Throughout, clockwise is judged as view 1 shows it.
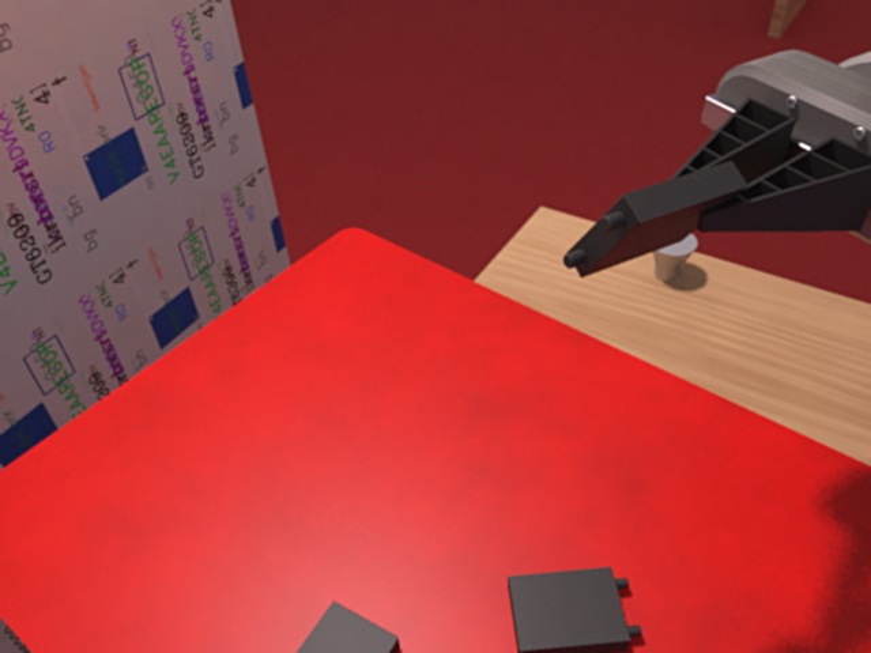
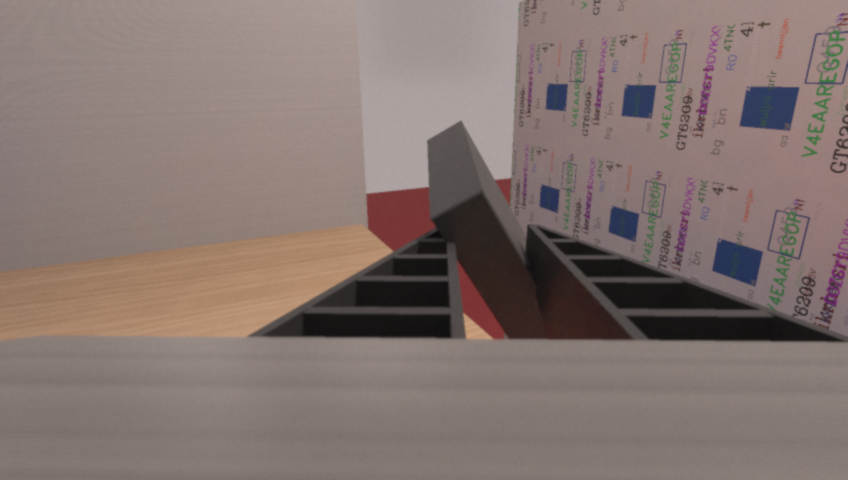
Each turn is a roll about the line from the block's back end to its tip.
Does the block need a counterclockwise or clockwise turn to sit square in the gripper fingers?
counterclockwise
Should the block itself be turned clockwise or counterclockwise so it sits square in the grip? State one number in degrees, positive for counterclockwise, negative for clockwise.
30
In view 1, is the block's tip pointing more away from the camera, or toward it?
toward
